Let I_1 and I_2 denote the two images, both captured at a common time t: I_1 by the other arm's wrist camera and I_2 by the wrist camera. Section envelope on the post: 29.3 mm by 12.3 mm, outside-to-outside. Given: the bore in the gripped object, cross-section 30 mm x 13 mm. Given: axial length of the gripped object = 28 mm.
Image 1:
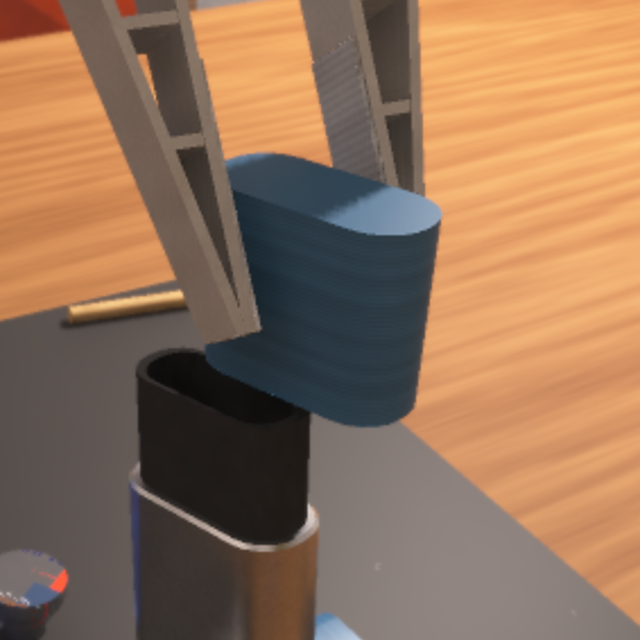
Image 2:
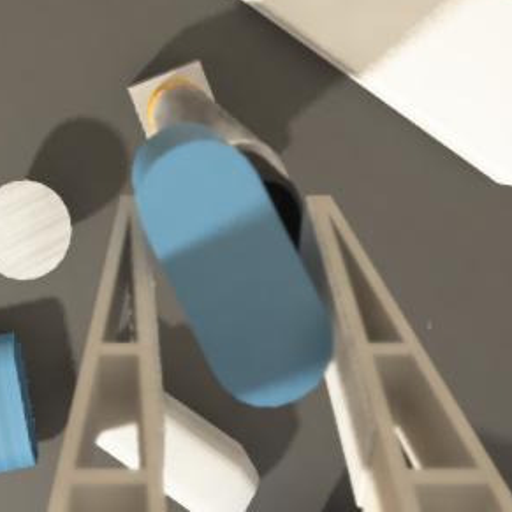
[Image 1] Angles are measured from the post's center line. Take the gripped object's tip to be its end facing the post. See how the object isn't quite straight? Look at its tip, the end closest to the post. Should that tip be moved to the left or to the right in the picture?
Right
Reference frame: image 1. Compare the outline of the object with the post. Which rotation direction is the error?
Counterclockwise
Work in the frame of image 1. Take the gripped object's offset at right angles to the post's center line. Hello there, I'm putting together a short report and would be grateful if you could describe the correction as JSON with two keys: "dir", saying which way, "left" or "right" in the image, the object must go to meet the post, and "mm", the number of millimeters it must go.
{"dir": "left", "mm": 12}
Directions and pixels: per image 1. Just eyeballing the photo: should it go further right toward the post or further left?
It should go further left.
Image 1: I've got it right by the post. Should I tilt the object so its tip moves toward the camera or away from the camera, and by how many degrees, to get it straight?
Tip toward the camera, 2°
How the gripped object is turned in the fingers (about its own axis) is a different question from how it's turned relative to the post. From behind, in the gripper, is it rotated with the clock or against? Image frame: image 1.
against
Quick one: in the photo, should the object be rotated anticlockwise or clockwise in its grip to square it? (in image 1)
It should be rotated clockwise in its grip.
